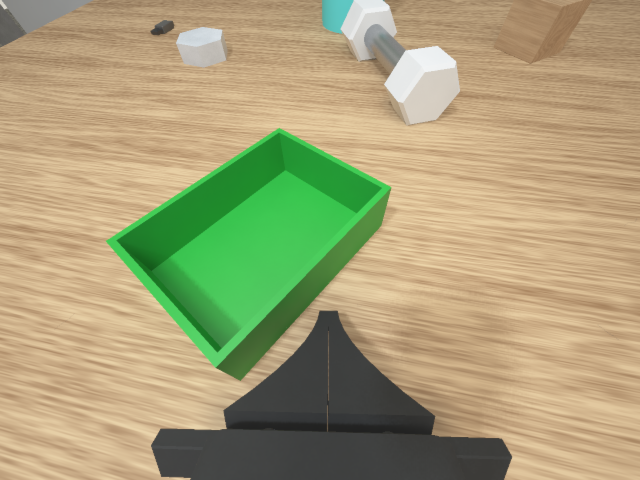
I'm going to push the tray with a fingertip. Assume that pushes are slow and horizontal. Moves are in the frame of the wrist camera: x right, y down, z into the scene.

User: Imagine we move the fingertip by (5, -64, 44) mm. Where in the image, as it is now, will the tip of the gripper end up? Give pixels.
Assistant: (333, 211)

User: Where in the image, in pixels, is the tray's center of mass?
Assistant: (264, 237)

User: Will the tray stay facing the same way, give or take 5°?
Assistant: No.

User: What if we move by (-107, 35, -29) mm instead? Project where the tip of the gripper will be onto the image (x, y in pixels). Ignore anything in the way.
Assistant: (80, 424)

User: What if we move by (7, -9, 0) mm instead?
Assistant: (342, 306)
